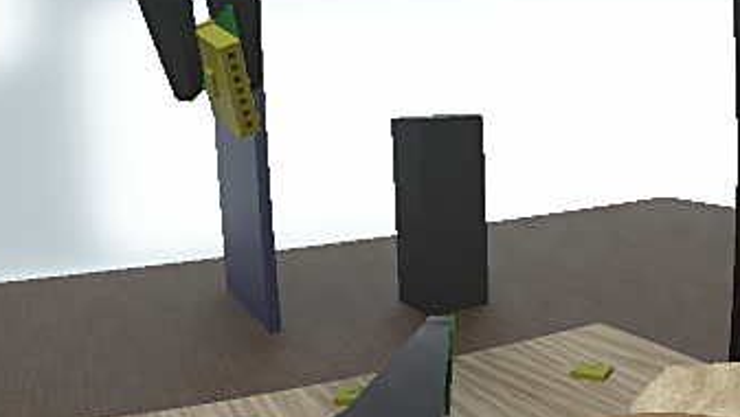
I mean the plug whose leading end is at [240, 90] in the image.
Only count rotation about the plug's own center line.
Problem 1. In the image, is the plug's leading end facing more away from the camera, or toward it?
Toward

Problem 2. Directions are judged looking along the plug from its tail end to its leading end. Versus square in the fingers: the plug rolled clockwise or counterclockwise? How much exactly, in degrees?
Clockwise, 22°
